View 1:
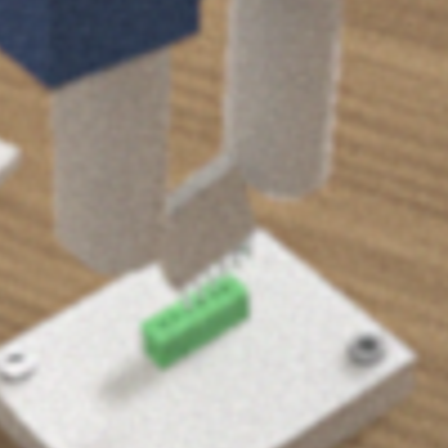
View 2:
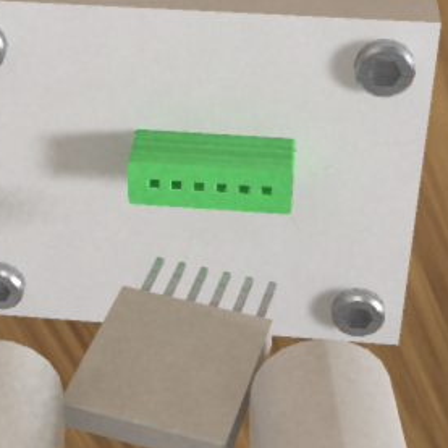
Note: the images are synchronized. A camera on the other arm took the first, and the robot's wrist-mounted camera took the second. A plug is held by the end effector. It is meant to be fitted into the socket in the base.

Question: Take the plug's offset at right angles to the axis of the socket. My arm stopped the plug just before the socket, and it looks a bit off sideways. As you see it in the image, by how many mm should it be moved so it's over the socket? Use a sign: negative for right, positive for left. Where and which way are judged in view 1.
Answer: +4.2 mm

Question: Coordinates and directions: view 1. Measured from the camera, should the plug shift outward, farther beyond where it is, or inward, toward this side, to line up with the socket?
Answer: Outward

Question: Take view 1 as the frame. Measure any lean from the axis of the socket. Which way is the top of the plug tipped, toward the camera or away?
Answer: toward

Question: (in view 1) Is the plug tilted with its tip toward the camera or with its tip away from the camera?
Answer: It's tilted 9.2° with its tip away from the camera.

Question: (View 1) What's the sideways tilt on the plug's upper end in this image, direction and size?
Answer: Left, 8.6°
